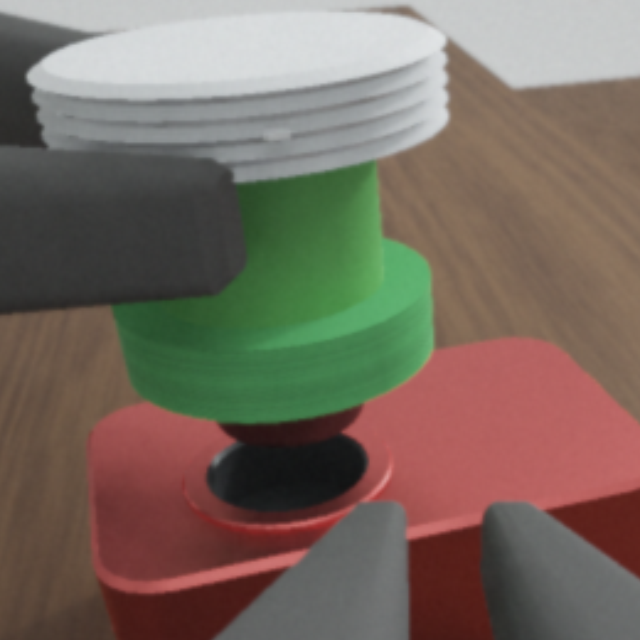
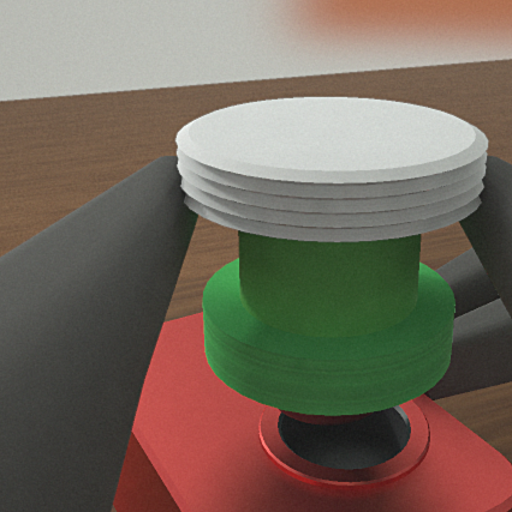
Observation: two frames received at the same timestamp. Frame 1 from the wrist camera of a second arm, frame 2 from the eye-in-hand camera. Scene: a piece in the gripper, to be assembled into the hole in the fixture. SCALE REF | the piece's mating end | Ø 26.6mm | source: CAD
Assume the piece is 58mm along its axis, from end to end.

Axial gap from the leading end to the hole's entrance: 0.89 cm
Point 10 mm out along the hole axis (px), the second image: [345, 385]
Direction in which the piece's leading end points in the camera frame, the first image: [0.06, 0.80, 0.59]
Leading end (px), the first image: [290, 411]
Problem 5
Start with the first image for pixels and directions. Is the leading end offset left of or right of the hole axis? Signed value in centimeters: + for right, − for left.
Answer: 0.19
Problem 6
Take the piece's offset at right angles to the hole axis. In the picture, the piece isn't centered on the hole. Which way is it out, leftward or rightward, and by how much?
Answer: Rightward, 1.9 mm
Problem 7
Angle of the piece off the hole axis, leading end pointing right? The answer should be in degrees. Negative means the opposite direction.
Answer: 0
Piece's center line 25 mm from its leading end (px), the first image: [270, 271]
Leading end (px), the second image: [326, 388]
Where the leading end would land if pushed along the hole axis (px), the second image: [325, 423]
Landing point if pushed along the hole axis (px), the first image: [296, 455]
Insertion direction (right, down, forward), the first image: [0.06, 0.80, 0.59]
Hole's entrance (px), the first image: [287, 466]
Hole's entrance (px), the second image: [343, 423]
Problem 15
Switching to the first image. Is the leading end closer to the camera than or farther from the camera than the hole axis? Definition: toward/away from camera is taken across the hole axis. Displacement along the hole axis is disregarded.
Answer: Farther
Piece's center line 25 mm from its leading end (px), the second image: [328, 283]
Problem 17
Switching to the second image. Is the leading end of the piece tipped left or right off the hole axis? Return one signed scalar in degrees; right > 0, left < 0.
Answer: 0
